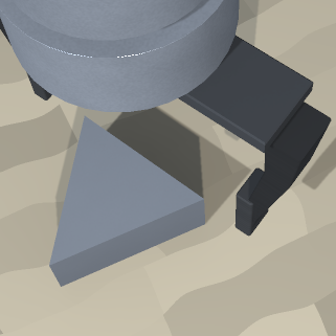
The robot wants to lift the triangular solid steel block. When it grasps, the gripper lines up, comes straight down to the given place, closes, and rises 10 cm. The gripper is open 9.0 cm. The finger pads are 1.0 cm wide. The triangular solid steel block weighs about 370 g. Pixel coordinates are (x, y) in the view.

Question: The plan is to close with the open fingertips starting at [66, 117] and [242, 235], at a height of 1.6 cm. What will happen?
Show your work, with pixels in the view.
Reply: Way in: clear.
The fingers overlap it by 1.2 cm from their tips.
Width at the pads: 6.0 cm
Once gripped, the pads press on it head-on.
Weight: about 370 g
Center of mass: [116, 204], 1.8 cm horizontally from the middle of where it's gripped
The pads can hold that.
Answer: It's held firmly, and lifts cleanly.
